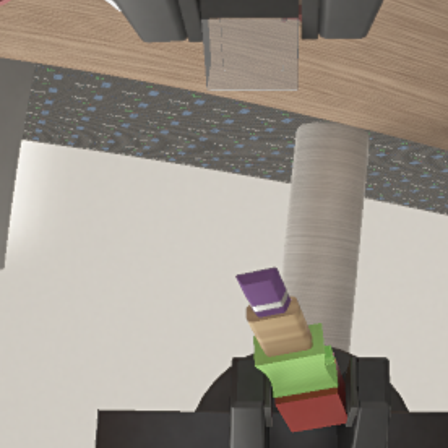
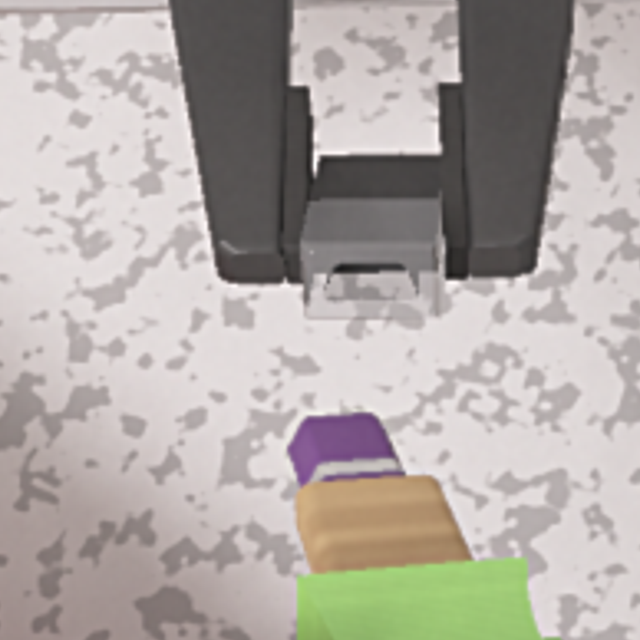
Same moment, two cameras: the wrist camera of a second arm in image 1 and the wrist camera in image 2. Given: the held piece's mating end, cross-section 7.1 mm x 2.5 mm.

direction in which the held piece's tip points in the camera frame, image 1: [-0.22, -0.51, -0.83]

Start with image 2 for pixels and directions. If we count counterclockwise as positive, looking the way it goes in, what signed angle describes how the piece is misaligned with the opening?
-4°

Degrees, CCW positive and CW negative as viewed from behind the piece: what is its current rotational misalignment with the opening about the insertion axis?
-4°

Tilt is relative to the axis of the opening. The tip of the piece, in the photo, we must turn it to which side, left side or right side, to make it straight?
right
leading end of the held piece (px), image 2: (338, 429)
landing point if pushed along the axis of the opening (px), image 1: (249, 94)
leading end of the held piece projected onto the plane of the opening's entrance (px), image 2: (364, 239)
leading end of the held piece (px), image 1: (256, 276)

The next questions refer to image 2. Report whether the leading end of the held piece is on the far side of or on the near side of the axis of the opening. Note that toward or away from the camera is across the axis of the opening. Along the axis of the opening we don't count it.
near side

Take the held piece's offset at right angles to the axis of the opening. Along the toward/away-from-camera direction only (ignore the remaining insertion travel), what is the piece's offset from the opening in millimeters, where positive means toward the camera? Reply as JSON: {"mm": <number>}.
{"mm": 3.7}
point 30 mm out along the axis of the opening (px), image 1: (257, 233)
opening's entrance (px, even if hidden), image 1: (253, 77)
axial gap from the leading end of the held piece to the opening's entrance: 36.3 mm
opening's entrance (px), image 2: (370, 283)
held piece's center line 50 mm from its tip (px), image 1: (317, 405)
